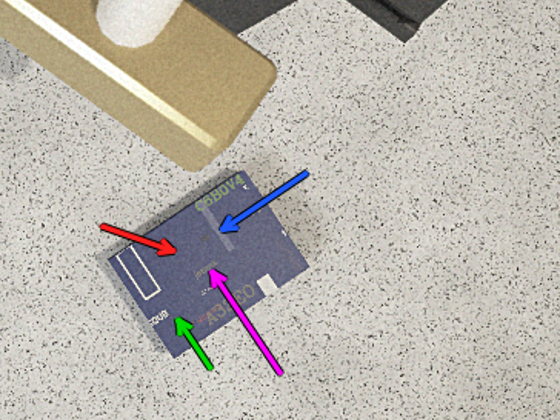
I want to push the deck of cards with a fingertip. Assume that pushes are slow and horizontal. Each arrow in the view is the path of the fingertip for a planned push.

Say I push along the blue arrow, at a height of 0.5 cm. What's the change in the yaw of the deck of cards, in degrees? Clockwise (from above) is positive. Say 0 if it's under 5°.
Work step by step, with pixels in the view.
The push goes from (305, 173) to (222, 229).
In the view, it goes mostly left.
The center of mass is at (206, 262).
The push's line passes above the center of mass.
Pushing left, above the center of mass, turns it counterclockwise.
Answer: -11
